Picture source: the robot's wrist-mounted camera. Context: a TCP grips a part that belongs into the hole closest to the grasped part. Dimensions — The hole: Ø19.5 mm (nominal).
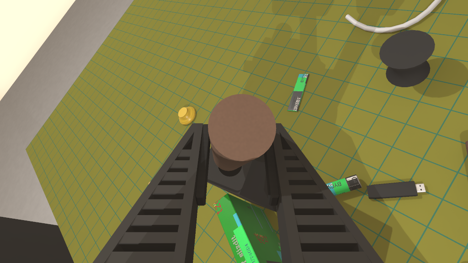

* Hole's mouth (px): [230, 164]
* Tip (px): [228, 155]
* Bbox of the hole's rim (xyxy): [217, 152, 241, 176]
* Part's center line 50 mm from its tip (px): [233, 145]
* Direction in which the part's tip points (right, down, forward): [-0.06, 0.17, 0.98]
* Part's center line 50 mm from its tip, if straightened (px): [227, 134]
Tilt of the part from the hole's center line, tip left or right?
Left
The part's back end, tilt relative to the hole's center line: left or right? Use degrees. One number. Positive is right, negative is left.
3
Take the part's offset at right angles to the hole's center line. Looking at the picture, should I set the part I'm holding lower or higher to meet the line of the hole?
higher
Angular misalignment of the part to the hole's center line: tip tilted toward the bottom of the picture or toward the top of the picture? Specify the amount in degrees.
Up, 5 degrees
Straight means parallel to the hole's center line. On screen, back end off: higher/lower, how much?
Lower, 5°
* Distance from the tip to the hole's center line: 4 mm
